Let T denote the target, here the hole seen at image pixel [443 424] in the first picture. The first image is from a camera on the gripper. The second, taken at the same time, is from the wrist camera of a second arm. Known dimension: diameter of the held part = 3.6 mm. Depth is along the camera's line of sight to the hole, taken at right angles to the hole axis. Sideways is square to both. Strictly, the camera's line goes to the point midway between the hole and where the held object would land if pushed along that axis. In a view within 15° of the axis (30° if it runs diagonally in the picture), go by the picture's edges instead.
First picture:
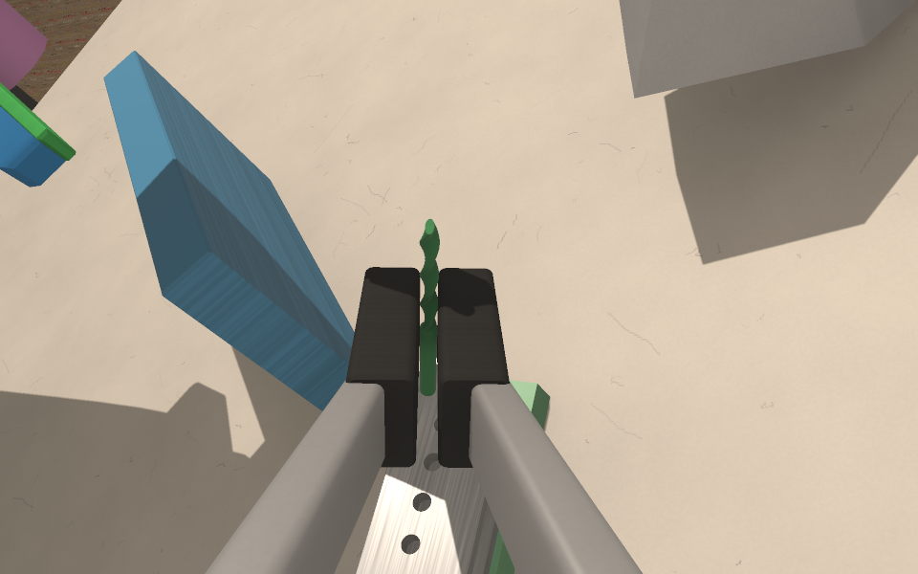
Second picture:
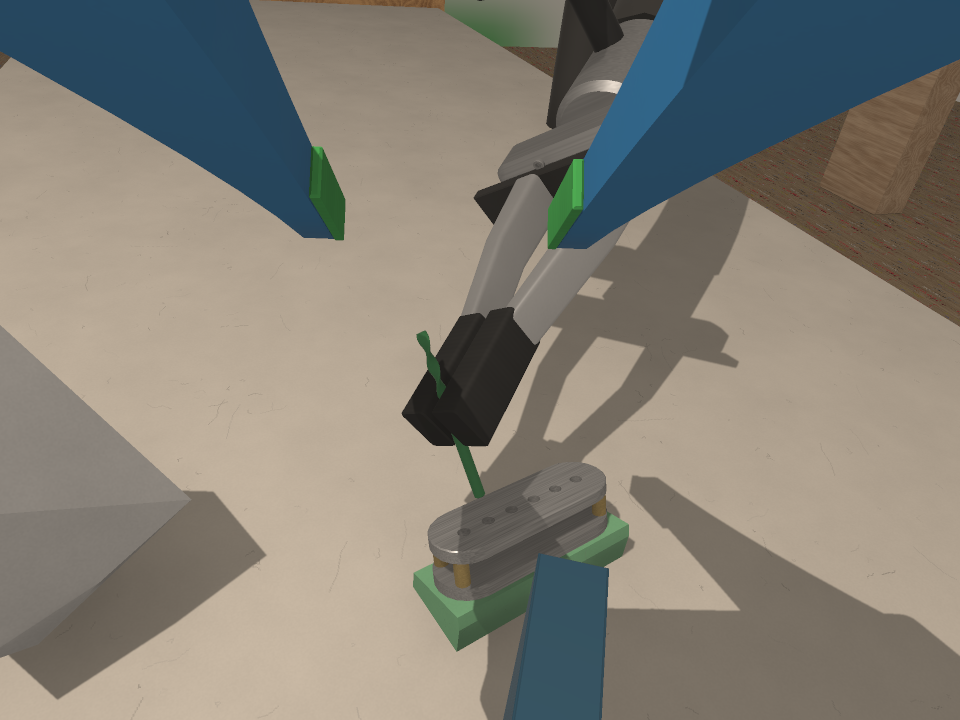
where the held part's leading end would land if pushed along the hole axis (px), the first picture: [440, 411]

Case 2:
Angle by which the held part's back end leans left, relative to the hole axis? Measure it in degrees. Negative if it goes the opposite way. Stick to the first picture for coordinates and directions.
-15
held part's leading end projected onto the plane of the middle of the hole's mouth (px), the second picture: [483, 526]
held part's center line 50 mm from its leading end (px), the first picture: [429, 245]
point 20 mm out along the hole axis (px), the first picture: [420, 385]
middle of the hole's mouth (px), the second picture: [488, 520]
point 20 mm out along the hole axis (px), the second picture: [482, 466]

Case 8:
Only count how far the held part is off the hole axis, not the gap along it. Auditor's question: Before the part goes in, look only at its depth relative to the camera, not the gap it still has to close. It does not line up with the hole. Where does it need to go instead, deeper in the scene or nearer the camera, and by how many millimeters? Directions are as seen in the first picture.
Nearer the camera, 3.3 mm

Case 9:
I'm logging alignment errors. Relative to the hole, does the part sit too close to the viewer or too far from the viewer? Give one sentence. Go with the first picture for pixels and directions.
It sits too far from the viewer.
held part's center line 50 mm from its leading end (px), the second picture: [426, 347]
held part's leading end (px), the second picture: [480, 495]
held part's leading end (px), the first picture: [427, 390]
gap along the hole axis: 11.2 mm

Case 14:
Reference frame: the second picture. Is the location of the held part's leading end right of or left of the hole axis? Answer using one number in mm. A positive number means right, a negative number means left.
-1.7

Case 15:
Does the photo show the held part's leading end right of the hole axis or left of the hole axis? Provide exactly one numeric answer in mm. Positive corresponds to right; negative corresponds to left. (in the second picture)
-1.7

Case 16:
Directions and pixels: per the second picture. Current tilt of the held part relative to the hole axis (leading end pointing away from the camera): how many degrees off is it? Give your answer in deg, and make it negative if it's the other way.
-8

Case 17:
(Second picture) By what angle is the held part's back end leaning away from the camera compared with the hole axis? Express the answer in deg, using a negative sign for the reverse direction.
+8
